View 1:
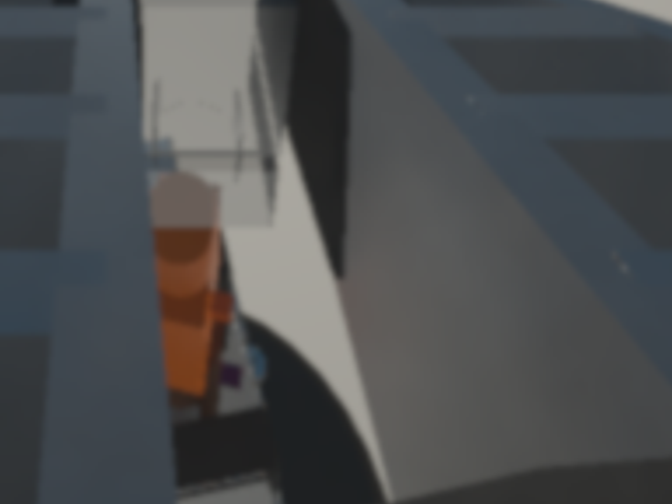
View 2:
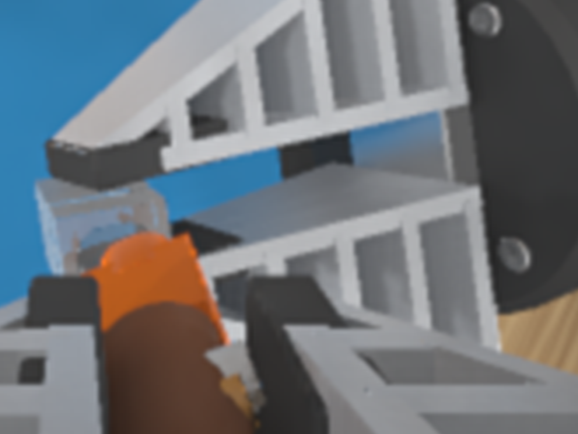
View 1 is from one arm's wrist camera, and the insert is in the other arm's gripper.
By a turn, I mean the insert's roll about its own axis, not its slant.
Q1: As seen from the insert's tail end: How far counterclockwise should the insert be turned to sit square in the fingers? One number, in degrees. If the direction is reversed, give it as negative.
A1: -22

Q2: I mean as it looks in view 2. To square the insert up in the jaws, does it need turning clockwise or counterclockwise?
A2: clockwise
